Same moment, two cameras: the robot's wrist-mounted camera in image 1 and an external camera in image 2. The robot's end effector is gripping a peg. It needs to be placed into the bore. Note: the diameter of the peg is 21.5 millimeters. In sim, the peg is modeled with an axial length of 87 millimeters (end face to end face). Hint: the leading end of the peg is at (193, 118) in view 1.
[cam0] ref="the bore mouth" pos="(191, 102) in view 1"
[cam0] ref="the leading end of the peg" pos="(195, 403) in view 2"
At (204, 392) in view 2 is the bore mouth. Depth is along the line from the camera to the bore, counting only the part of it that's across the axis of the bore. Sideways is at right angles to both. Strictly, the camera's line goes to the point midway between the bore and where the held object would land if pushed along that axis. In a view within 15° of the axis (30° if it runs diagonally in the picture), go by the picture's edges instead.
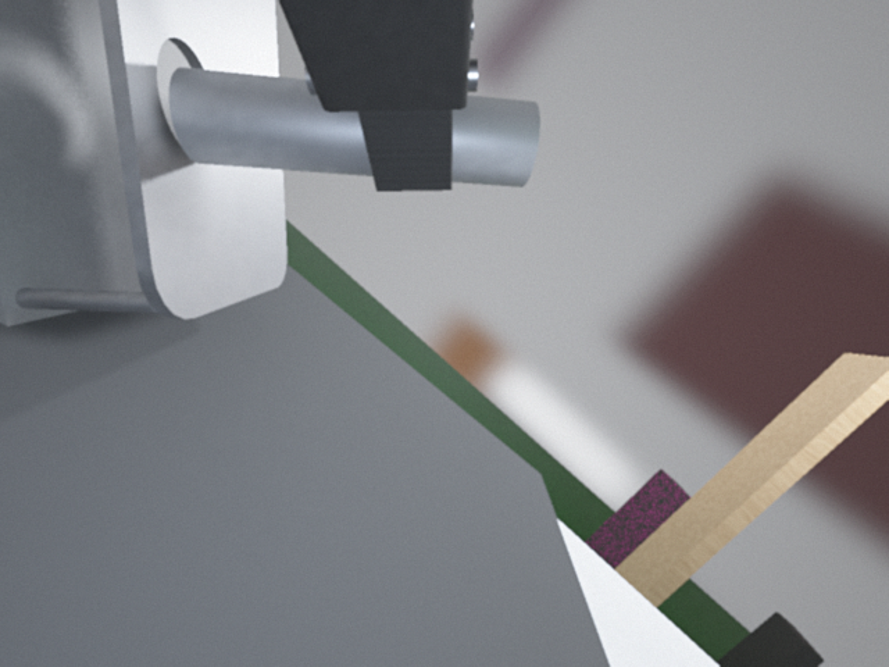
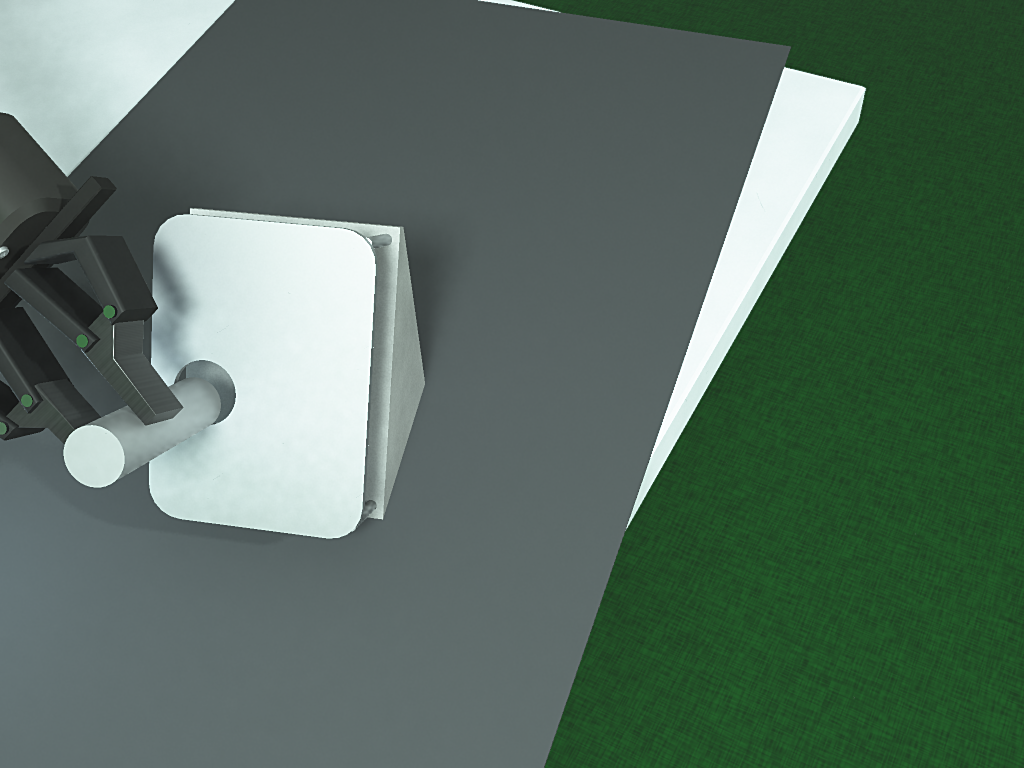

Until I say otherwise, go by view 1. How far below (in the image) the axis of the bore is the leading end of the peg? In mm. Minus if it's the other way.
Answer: 3
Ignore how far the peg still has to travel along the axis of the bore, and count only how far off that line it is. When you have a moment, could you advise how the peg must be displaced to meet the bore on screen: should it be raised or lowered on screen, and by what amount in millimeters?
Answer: Raised, 3 mm
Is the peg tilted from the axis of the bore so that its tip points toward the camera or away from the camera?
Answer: Toward
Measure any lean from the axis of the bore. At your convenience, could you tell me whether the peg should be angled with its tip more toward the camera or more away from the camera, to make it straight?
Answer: Away
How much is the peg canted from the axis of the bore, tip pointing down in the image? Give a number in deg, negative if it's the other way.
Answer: -1
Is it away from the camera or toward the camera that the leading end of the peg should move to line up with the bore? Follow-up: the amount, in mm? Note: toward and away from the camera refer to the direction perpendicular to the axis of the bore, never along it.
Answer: Away, 4 mm
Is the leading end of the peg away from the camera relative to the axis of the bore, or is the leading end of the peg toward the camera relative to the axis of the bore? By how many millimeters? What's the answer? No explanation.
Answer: Toward, 4 mm
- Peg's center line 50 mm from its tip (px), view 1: (392, 134)
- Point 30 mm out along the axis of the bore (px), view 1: (310, 110)
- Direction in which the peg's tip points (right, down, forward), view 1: [-0.99, -0.03, -0.11]
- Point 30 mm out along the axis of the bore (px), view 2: (171, 407)
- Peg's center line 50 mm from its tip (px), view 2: (141, 431)
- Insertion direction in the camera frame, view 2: [0.17, -0.18, 0.97]
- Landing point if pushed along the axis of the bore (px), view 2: (197, 402)
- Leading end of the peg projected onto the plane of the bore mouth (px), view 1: (186, 117)
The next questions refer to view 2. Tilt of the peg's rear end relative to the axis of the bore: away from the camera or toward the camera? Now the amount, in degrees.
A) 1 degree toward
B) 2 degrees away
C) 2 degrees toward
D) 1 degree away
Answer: C
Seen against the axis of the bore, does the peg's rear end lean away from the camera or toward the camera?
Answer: Toward
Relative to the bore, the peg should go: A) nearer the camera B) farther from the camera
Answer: A
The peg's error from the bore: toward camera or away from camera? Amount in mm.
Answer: Away from camera, 5 mm.
